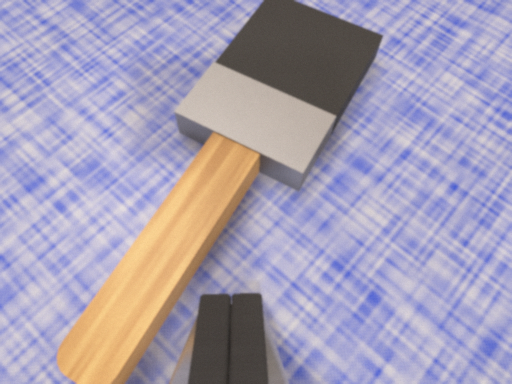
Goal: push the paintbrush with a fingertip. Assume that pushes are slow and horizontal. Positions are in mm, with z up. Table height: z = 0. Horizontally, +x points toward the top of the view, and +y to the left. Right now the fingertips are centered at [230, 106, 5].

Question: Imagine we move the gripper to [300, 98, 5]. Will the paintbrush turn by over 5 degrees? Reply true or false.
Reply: false

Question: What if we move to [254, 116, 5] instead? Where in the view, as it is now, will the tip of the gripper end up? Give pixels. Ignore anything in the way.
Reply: [202, 233]

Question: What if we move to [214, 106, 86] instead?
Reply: [207, 299]
